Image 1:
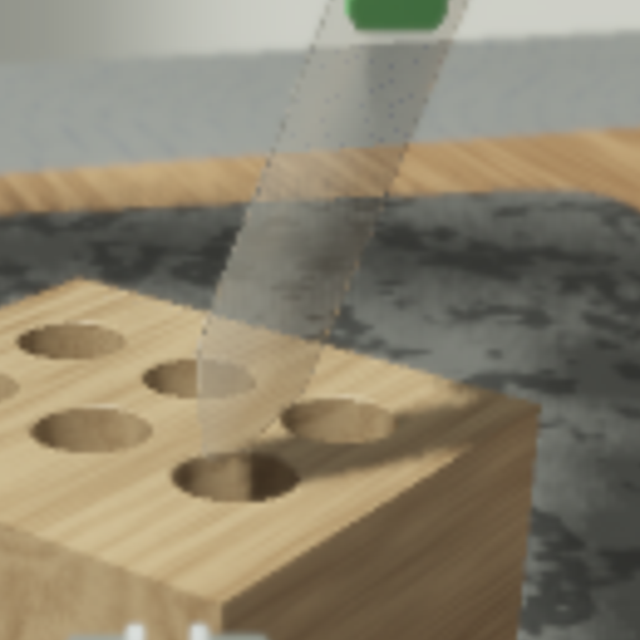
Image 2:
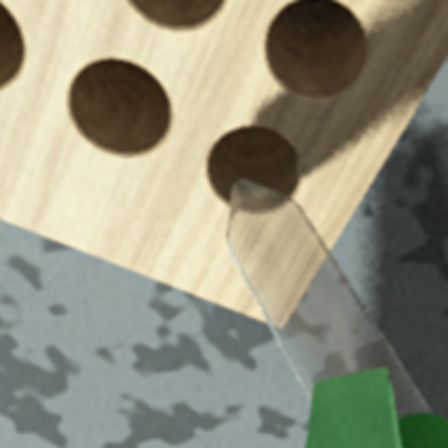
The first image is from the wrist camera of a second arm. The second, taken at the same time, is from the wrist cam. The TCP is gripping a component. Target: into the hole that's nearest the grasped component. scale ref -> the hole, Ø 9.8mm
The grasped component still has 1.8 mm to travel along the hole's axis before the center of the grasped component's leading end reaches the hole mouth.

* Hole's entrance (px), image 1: (235, 474)
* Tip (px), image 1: (216, 456)
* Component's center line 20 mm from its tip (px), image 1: (309, 221)
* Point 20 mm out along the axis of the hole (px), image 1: (241, 219)
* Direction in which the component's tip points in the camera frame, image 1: [-0.34, 0.80, 0.49]
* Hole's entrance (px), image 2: (254, 171)
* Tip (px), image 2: (241, 189)
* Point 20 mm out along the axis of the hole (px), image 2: (257, 290)
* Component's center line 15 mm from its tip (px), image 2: (293, 276)
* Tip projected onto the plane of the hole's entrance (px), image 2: (241, 179)
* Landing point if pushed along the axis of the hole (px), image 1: (215, 477)
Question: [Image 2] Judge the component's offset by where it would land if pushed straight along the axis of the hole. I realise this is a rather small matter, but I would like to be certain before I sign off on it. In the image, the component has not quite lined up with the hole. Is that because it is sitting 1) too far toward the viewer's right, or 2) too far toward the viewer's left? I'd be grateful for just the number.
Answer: 2
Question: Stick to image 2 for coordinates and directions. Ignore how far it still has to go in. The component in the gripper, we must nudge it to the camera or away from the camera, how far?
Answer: To the camera, 1.0 mm.
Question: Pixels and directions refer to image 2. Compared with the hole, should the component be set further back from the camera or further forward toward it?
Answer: Further forward
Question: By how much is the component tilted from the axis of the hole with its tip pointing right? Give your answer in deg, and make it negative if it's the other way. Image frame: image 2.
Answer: -18.9
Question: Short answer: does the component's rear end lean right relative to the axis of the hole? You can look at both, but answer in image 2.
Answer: Yes
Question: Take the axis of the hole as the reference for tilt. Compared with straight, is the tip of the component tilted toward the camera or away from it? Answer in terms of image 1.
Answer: The tip is tilted 5.0° away from the camera.
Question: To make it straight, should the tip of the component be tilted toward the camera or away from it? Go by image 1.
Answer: The tip should be tilted 5.0° toward the camera.
